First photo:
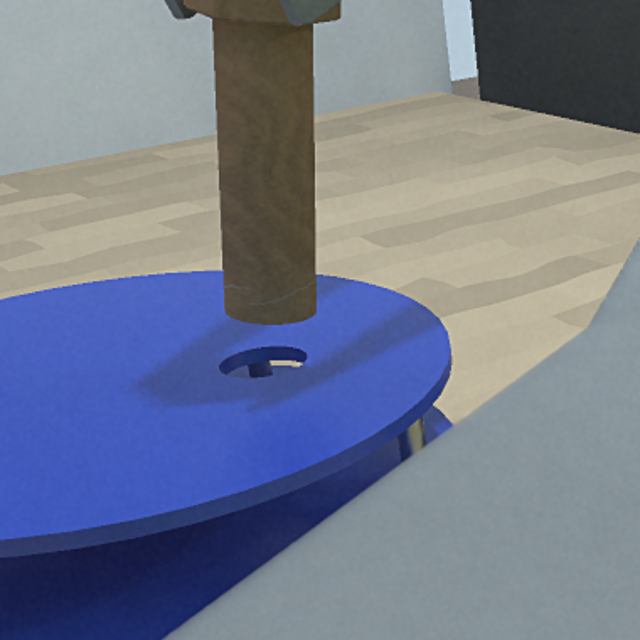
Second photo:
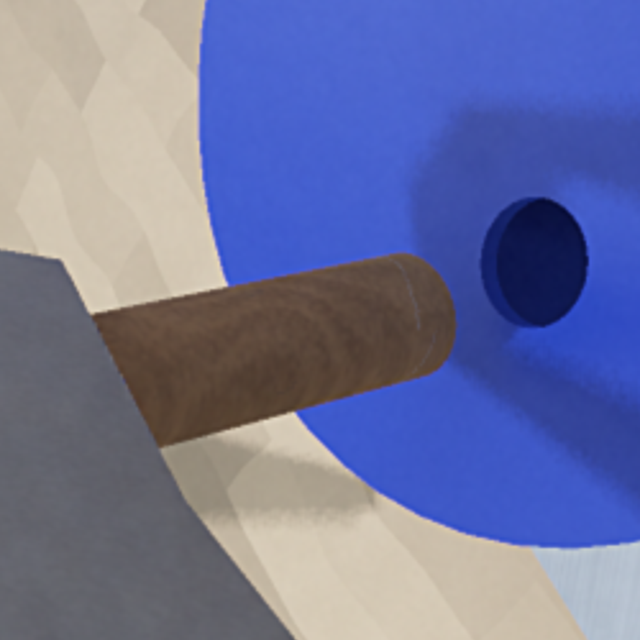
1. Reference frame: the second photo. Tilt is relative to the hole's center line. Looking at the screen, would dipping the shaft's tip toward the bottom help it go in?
Yes
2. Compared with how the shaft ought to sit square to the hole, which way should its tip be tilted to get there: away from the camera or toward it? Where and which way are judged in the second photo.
Toward it
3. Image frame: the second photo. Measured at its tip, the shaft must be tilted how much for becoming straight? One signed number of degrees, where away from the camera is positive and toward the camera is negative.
-2°
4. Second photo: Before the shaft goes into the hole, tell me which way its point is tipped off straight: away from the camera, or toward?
Away
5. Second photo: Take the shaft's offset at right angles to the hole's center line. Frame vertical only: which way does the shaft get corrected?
Toward the top
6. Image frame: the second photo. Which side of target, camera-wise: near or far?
Far.
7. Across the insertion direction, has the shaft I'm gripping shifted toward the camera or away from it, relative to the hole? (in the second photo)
It has shifted away from the camera.
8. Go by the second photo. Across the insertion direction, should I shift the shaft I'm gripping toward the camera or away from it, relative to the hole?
I should shift it toward the camera.
